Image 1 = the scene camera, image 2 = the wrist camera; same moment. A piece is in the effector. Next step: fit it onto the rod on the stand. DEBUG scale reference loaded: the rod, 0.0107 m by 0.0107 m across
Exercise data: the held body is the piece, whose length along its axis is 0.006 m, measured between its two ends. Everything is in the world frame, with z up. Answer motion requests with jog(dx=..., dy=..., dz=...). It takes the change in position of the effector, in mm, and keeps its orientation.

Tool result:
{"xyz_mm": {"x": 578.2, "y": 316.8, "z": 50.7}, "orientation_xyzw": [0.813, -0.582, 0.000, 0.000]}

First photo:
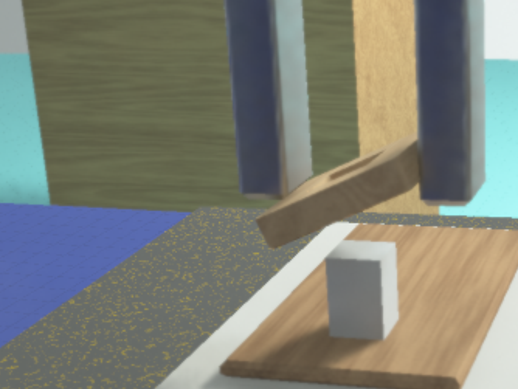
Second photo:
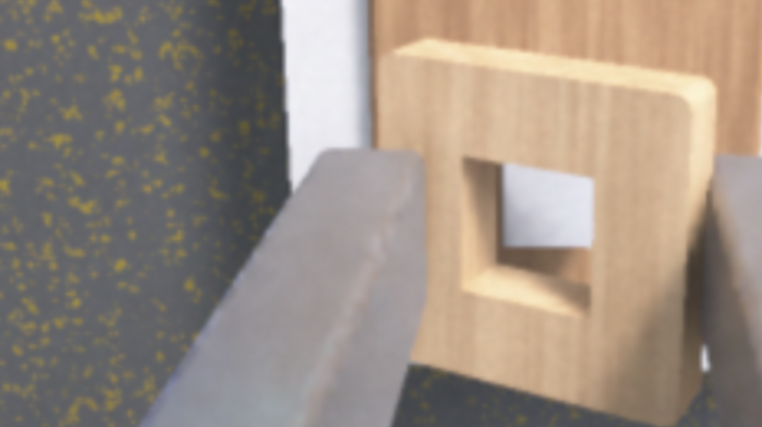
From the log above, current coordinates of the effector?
{"x": 578.2, "y": 316.8, "z": 50.7}

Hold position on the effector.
jog(dx=0.0, dy=0.0, dz=0.0)
